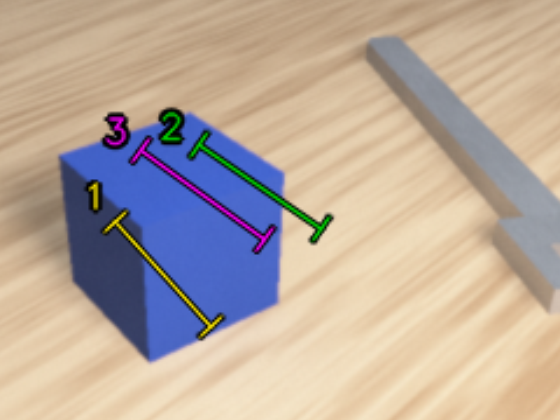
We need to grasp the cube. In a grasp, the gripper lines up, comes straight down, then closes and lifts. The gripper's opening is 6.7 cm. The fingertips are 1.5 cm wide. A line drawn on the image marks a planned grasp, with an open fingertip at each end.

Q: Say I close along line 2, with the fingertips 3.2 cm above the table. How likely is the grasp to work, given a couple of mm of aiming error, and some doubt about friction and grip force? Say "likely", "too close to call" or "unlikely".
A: unlikely
